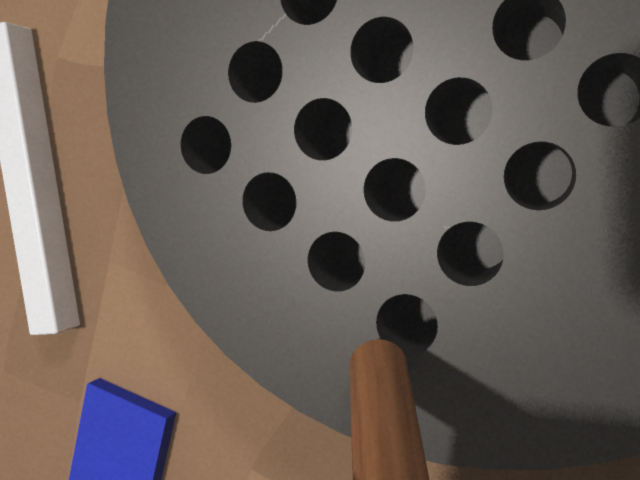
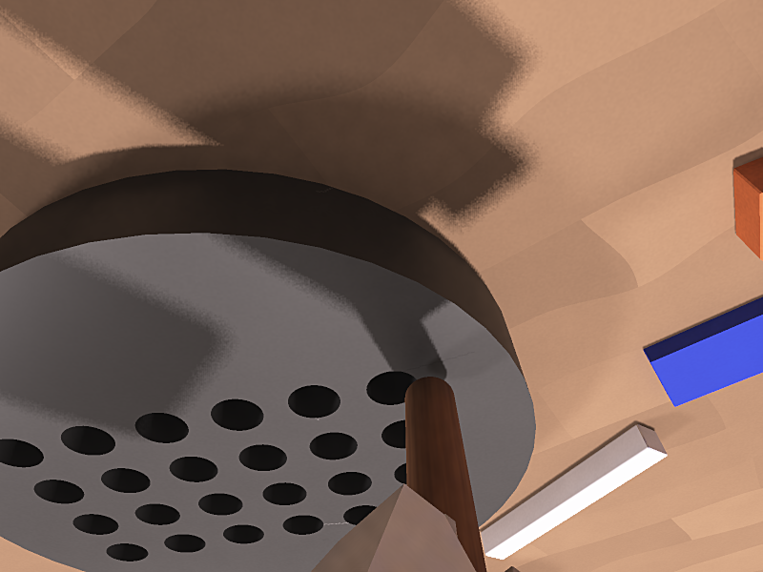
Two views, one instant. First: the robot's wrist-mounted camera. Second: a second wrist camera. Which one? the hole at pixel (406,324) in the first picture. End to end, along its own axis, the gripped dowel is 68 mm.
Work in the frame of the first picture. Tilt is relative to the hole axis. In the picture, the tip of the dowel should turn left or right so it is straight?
right
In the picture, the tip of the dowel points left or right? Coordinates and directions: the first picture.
left
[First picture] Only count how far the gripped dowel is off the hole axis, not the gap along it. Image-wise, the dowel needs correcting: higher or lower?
Higher
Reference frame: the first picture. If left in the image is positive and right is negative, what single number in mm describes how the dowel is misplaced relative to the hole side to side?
+3.6 mm
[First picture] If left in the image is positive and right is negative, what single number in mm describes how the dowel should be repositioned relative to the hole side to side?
-3.6 mm
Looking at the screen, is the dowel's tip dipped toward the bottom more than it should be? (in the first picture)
No
